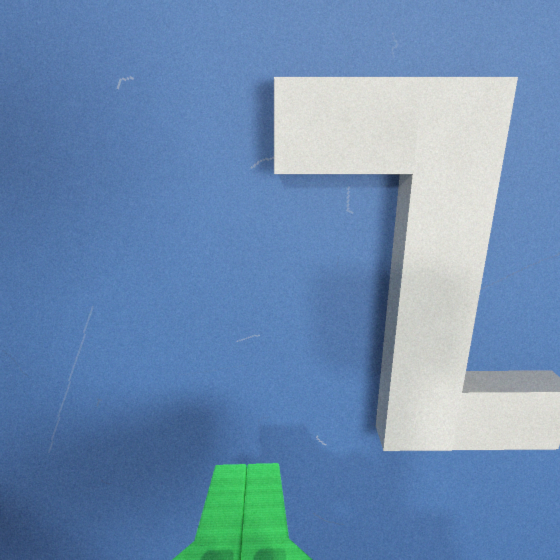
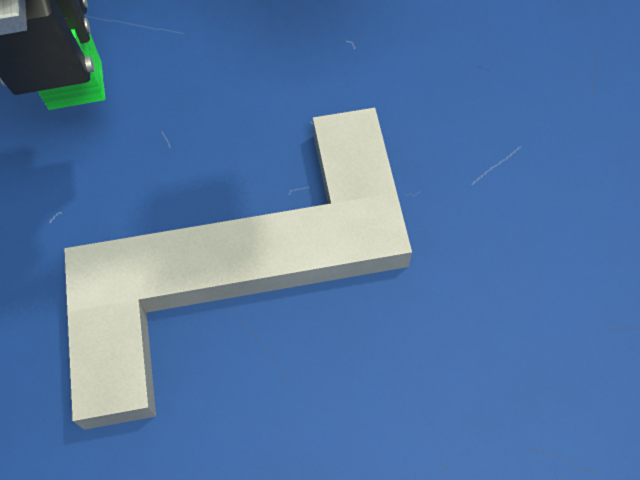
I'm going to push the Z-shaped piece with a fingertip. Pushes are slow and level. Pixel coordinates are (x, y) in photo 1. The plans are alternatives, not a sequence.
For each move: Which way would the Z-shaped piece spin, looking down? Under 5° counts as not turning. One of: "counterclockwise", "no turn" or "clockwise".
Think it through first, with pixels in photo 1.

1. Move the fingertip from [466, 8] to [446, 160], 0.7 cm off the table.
Center of mass: [432, 285]
Looking along the push, its line passes 0.1 cm right of the center of mass.
That leaves almost no lever to turn it.
Answer: no turn

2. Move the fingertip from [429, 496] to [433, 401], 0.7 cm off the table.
Center of mass: [432, 285]
Looking along the push, its line passes 0.2 cm right of the center of mass.
That leaves almost no lever to turn it.
Answer: no turn

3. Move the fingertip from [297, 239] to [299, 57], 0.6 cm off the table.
Center of mass: [432, 285]
Looking along the push, its line passes 4.3 cm left of the center of mass.
Pushing on the left turns it clockwise.
Answer: clockwise

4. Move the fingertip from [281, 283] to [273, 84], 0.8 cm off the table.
Center of mass: [432, 285]
Looking along the push, its line passes 4.8 cm left of the center of mass.
Pushing on the left turns it clockwise.
Answer: clockwise

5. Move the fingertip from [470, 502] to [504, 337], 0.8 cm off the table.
Center of mass: [432, 285]
Looking along the push, its line passes 2.5 cm right of the center of mass.
Pushing on the right turns it counterclockwise.
Answer: counterclockwise

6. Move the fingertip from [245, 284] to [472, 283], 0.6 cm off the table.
Center of mass: [432, 285]
Looking along the push, its line passes 0.1 cm left of the center of mass.
That leaves almost no lever to turn it.
Answer: no turn
